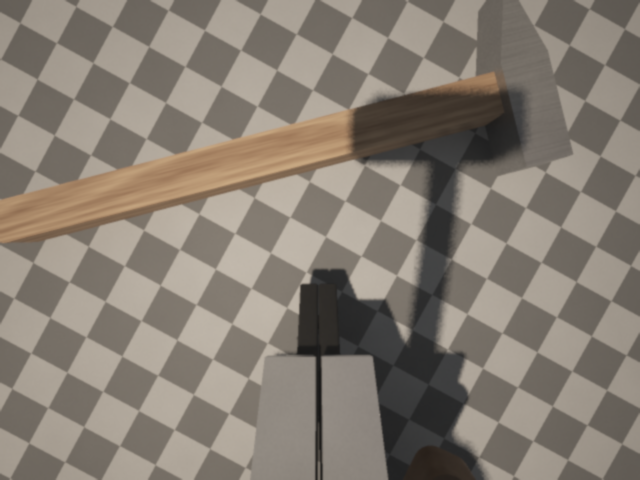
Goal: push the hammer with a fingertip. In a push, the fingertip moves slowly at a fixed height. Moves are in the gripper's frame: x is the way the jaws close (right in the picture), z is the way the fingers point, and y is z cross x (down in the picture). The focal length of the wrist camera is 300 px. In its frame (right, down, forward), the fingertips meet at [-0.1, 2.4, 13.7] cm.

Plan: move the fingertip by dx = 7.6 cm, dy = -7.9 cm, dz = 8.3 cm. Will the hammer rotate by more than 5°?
Yes.

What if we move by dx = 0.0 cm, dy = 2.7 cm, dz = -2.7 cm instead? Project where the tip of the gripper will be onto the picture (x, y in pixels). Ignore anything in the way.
[319, 375]

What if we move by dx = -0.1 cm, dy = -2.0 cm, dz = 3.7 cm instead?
[316, 204]

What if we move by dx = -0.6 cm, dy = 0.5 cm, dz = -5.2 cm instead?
[301, 428]
